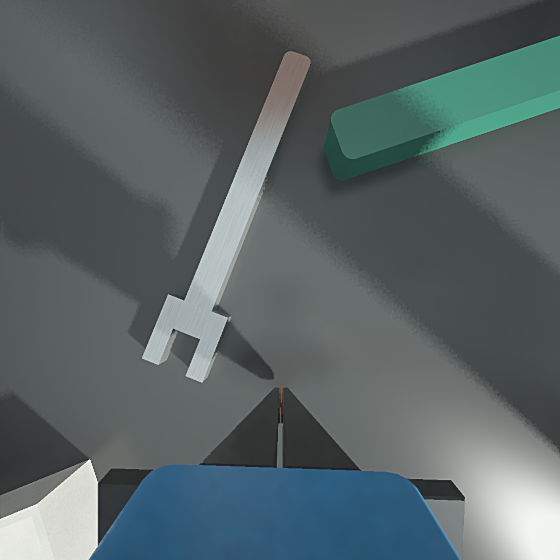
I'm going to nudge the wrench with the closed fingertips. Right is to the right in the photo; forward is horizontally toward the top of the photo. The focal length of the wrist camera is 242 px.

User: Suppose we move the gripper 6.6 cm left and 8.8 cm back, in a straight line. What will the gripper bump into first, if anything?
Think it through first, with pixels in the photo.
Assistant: Path of the gripper's tip: [281, 390] to [160, 555]
Height above the table: 0.5 cm to 0.5 cm
Nothing is in the way.
Answer: Nothing

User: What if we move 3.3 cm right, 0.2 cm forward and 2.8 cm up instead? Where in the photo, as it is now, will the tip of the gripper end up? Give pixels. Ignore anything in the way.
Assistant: [355, 412]

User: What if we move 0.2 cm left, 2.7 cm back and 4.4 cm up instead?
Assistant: [275, 510]

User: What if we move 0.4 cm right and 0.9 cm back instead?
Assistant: [289, 408]
